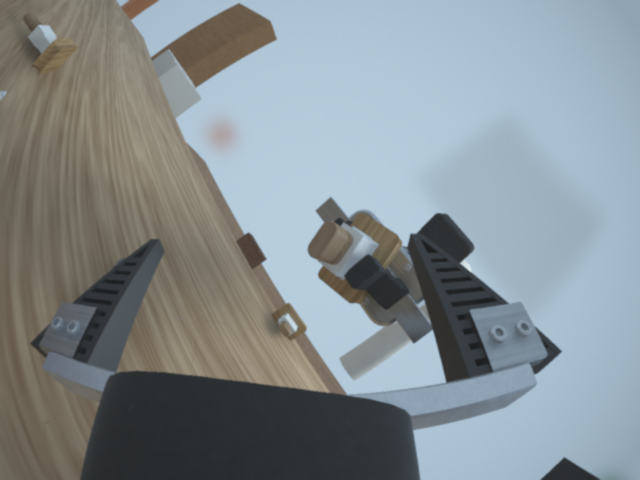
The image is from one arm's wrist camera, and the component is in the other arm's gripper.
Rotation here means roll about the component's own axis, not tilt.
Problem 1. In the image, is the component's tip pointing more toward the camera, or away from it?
Toward

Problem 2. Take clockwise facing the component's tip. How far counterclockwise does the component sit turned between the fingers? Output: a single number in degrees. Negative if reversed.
16

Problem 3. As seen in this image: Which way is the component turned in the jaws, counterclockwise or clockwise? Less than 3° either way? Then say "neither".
Counterclockwise

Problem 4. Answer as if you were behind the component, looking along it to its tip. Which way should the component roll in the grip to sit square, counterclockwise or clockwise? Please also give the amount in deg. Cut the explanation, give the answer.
16° counterclockwise
